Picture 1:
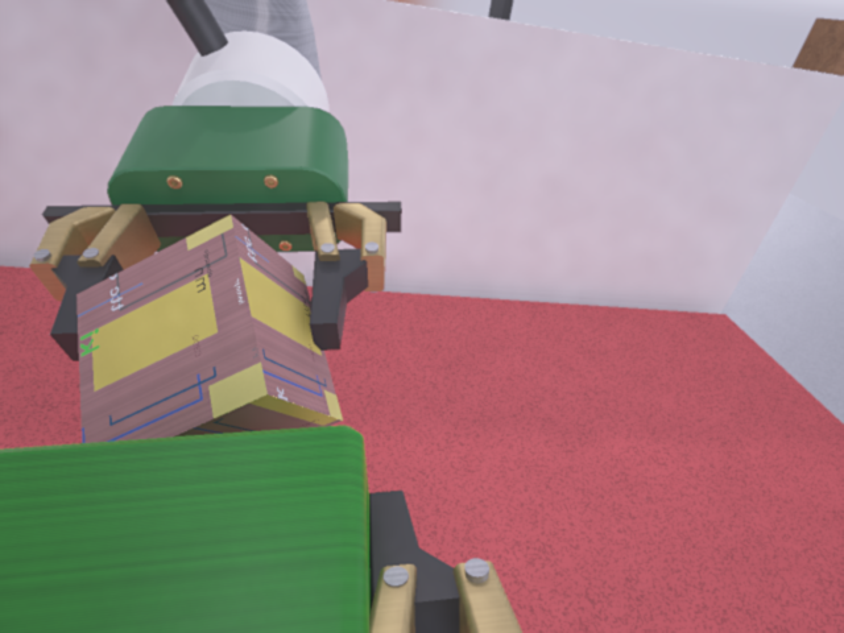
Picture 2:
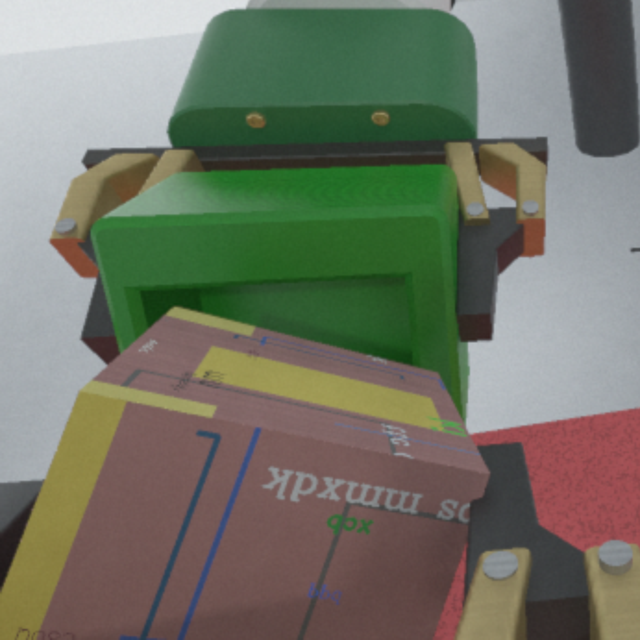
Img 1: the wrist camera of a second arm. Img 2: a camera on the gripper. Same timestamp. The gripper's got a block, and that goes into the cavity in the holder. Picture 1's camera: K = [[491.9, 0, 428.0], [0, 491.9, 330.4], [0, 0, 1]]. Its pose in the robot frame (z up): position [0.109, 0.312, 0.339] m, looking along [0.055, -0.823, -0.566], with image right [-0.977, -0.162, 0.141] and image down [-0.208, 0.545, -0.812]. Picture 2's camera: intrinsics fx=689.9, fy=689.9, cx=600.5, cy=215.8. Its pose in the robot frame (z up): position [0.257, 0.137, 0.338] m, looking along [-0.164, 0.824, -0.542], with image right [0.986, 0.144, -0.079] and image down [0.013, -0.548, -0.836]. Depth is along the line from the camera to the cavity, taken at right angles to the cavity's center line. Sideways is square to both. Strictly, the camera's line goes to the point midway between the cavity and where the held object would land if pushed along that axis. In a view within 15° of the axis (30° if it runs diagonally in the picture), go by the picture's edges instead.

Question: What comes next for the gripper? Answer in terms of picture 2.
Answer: Tilt the block's back end 4.5° left and 19.1° to the far side, pivoting on its leading end. Twist it 24.0° counterclockwise, as seen from its back end. Shift the block 5 mm left. Then slide it straight in.
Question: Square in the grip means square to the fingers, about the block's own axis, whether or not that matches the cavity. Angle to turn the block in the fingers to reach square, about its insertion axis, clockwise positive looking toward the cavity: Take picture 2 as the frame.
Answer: -22.2°
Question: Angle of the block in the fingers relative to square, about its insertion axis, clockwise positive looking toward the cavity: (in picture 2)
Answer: +22.2°
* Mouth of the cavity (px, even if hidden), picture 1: (226, 510)
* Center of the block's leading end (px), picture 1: (226, 446)
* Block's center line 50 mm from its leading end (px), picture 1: (203, 300)
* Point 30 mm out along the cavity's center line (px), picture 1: (242, 409)
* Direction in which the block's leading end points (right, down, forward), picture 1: [0.32, 0.86, -0.41]
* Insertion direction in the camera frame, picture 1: [0.11, 0.75, -0.65]
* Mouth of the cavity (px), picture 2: (286, 370)
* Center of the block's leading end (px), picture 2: (281, 432)
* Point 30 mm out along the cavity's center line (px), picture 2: (243, 451)
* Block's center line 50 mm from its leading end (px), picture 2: (258, 553)
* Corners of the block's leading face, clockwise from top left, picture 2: (174, 306), (437, 372), (376, 544), (100, 502)
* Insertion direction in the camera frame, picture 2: [-0.14, -0.32, 0.94]
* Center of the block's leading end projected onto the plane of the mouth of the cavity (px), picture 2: (305, 381)
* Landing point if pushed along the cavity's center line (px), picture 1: (213, 516)
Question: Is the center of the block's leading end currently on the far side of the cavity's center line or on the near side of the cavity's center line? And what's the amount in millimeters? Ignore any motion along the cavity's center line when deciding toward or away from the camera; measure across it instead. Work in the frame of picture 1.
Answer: Far side, 4 mm
